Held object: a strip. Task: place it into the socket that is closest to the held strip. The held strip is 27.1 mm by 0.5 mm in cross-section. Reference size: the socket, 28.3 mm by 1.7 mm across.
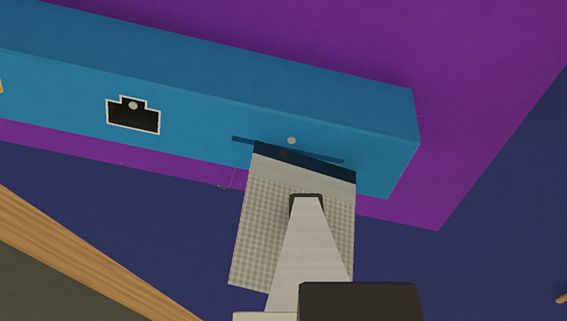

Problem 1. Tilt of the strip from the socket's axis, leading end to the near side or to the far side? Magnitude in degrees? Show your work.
If it were straight, the strip would be seen about 45° from end-on
It's seen about 53° from end-on
Its back end leans 53 - 45 = 8° to the far side, so its leading end points to the near side
Final answer: near side, 8°
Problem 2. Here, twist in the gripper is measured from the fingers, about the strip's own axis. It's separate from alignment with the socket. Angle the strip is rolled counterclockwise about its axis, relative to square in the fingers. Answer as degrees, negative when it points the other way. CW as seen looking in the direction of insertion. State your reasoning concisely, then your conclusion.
Across its leading end, its midline runs from (257, 141) to (353, 171)
Square in the fingers, that would run from (255, 152) to (358, 161)
So it's rolled about 20° clockwise
Final answer: -20
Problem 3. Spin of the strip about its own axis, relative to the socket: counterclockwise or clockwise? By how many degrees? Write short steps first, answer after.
Across its leading end, its midline runs from (257, 141) to (353, 171)
Matched to the socket, that would run from (255, 145) to (356, 167)
So it's rolled about 8° clockwise
Final answer: clockwise, 8°
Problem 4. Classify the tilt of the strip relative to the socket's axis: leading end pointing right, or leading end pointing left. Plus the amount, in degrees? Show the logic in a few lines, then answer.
Leading end at (306, 156)
10 mm back along its center line: (303, 190)
If it were straight, that would be at (304, 186)
The difference has a component of 1.2 px left
At about 4.26 px/mm, that's 1.2 / 4.26 = 0.3 mm
Its back end leans asin(0.3 / 10) = 2° that way, so its leading end points right
Final answer: right, 2°
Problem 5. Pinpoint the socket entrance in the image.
(287, 151)
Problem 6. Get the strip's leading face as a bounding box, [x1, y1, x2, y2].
[257, 140, 353, 171]
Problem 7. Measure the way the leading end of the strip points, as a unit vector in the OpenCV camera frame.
[0.11, -0.80, 0.59]
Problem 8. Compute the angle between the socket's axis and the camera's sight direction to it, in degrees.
44°
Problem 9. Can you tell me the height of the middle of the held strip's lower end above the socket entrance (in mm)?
0.7 mm
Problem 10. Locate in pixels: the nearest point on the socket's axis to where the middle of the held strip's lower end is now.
(287, 152)
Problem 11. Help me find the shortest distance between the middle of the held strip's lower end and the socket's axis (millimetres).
4.8 mm
